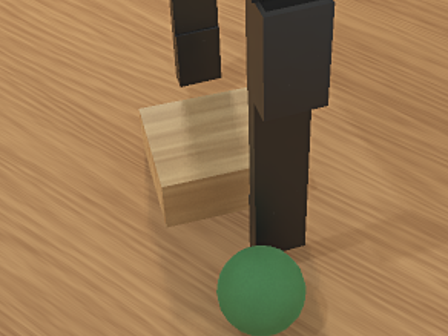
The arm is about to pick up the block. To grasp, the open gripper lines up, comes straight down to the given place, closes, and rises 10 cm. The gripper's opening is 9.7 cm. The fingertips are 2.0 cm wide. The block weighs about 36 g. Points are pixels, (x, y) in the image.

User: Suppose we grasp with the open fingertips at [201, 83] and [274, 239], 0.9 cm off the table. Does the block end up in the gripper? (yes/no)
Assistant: yes
